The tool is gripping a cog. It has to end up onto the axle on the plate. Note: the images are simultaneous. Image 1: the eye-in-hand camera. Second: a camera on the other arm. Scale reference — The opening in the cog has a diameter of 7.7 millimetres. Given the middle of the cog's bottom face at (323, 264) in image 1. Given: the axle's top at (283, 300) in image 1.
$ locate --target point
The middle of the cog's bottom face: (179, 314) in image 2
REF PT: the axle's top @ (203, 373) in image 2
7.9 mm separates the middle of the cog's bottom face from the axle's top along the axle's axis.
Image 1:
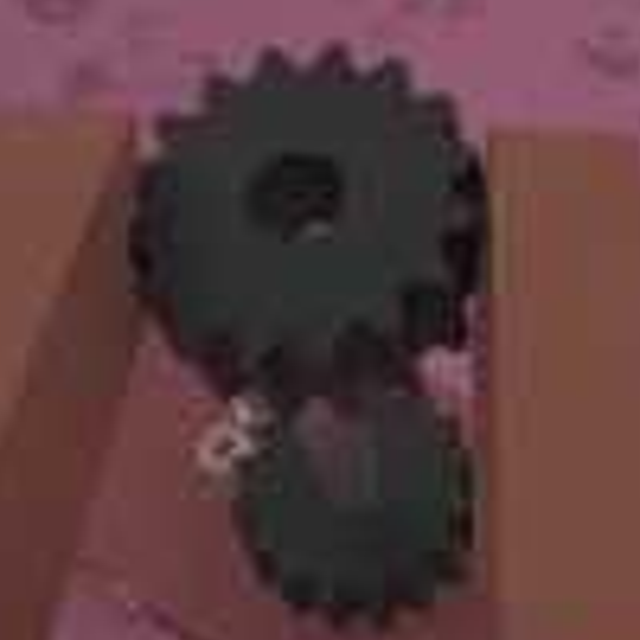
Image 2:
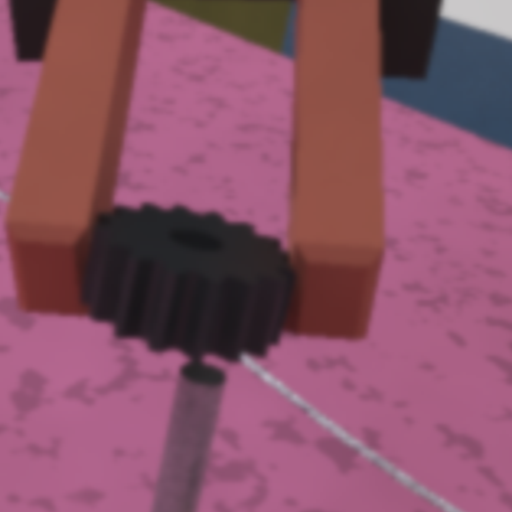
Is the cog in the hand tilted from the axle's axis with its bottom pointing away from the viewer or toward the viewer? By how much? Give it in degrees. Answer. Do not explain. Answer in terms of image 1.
1.8 degrees away
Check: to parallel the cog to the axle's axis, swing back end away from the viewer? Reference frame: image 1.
Yes
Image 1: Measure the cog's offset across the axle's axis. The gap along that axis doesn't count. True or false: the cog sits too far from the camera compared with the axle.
False
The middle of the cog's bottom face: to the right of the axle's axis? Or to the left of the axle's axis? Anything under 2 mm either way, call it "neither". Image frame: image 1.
Right
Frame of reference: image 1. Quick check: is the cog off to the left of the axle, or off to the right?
It's off to the right.
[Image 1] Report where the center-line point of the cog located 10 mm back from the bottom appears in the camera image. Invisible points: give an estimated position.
(299, 205)
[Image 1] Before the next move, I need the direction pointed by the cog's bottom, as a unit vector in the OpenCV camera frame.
[0.16, 0.47, 0.87]
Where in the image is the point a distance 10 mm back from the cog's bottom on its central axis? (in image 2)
(194, 250)
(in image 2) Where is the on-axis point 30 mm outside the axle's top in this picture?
(243, 179)
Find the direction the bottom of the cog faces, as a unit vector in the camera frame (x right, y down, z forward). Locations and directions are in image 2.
[-0.16, 0.93, 0.34]
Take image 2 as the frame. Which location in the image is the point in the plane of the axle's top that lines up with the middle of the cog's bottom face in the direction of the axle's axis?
(169, 363)
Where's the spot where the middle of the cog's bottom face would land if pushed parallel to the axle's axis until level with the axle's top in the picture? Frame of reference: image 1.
(337, 309)
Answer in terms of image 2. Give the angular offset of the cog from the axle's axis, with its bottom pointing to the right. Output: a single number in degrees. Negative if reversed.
-1.7
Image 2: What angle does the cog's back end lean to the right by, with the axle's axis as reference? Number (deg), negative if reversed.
1.7
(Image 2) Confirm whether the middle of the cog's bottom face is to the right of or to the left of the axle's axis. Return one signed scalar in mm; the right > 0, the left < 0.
-5
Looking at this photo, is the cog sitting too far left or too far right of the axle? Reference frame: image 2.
It's sitting too far left.
